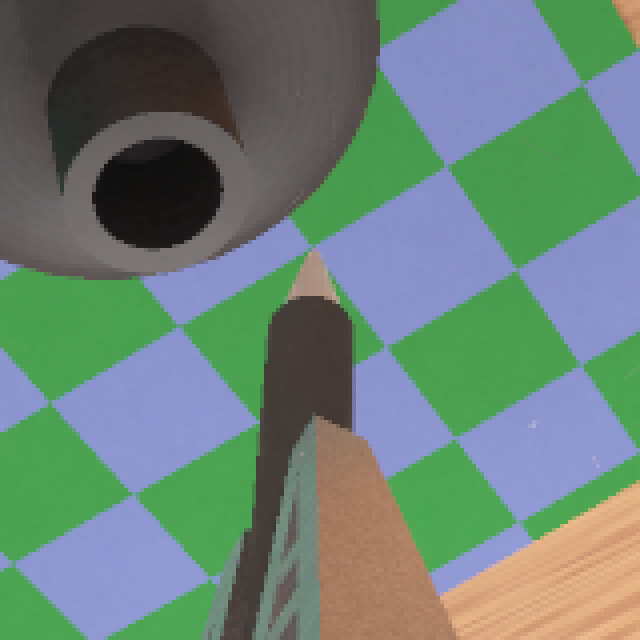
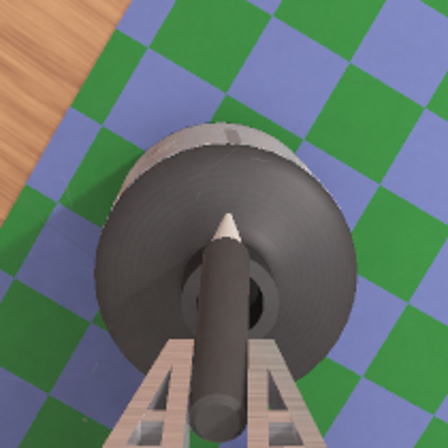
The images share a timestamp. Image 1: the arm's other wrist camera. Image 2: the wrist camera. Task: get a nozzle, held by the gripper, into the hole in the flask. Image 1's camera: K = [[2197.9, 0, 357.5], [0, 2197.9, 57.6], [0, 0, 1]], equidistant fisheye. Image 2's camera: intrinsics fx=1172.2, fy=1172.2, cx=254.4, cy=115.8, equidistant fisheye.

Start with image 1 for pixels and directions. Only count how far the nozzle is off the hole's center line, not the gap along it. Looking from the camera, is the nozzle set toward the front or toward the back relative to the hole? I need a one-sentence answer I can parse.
It is set toward the back.
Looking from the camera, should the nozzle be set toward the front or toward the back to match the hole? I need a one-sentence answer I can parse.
It should be set toward the front.
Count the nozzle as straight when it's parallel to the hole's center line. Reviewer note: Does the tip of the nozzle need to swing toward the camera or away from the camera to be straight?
The tip needs to swing 13° toward the camera.
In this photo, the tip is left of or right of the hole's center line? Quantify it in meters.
0.0131 m right
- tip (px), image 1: [314, 256]
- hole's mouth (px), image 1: [158, 194]
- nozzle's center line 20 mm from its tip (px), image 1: [310, 346]
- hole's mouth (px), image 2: [230, 303]
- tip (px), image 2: [228, 216]
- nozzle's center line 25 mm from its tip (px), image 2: [225, 277]
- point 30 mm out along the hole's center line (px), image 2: [235, 343]
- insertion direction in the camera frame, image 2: [-0.05, -0.07, 1.00]
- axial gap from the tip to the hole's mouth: 0.0020 m
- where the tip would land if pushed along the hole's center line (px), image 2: [227, 215]
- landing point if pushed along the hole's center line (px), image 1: [310, 245]
